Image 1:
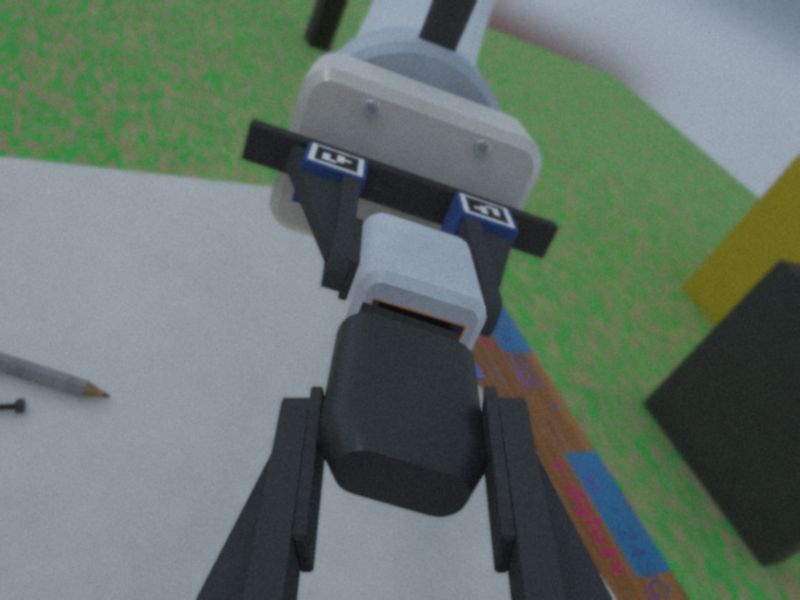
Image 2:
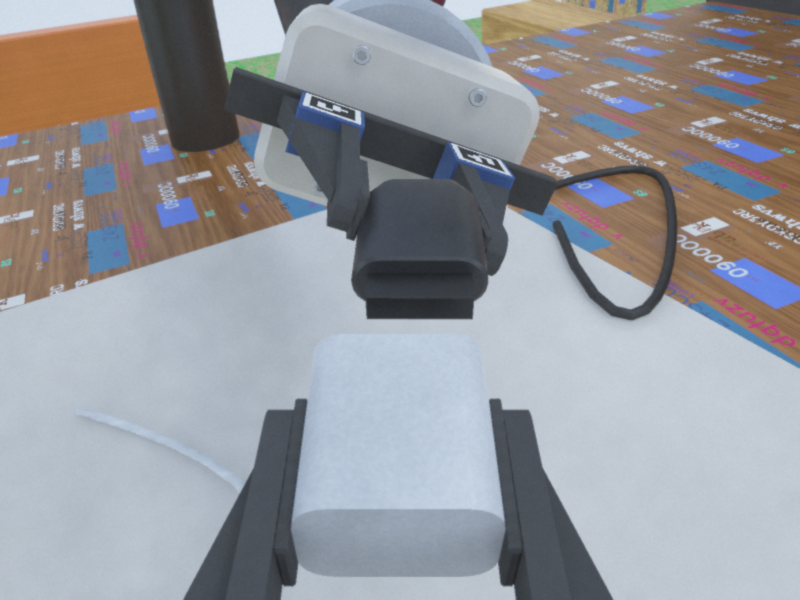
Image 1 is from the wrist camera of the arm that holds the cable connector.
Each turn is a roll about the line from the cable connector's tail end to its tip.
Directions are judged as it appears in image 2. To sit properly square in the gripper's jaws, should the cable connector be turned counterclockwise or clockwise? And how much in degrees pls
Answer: Clockwise, 21°
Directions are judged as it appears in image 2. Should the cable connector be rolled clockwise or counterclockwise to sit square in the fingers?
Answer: Clockwise
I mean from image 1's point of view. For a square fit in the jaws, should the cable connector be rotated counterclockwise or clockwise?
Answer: Counterclockwise
